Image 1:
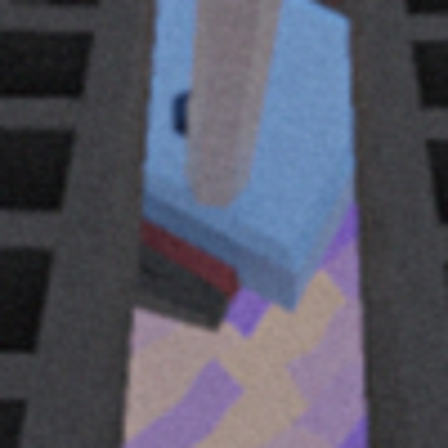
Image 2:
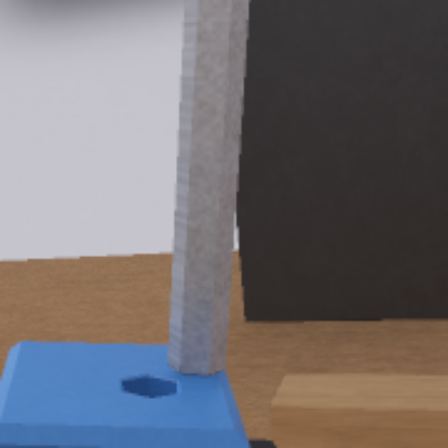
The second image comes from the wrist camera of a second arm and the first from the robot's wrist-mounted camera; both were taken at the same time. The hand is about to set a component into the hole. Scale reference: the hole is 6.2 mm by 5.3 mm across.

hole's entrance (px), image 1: (202, 113)
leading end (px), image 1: (216, 179)
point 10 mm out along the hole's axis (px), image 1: (200, 74)
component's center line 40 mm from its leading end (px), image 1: (237, 14)
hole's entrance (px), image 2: (150, 385)
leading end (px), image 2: (196, 369)
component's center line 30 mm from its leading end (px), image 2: (213, 52)
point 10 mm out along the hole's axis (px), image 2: (155, 284)
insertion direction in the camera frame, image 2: [-0.01, 0.93, 0.36]
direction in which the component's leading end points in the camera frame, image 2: [-0.01, 0.95, 0.31]
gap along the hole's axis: 0.03 cm
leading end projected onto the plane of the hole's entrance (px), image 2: (196, 372)
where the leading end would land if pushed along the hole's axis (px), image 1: (216, 180)
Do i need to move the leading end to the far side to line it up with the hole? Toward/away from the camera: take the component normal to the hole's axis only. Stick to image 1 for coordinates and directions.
yes
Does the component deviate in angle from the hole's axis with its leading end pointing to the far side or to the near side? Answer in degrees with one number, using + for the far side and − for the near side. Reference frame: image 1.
1.4
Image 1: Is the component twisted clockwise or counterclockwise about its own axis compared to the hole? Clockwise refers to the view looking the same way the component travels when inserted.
counterclockwise
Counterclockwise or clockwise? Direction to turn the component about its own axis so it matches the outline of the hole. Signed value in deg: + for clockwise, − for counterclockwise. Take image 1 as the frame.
20.0
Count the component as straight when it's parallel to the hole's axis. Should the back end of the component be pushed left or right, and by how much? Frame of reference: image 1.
Left, 2.6°
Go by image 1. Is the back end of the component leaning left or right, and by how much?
Right, 2.6°
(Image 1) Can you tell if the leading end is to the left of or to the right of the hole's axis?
right
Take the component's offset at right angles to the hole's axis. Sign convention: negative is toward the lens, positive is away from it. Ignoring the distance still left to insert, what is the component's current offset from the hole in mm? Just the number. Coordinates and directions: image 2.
4.4
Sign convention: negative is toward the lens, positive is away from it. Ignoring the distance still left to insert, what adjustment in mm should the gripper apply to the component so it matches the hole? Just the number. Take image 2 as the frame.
-4.4
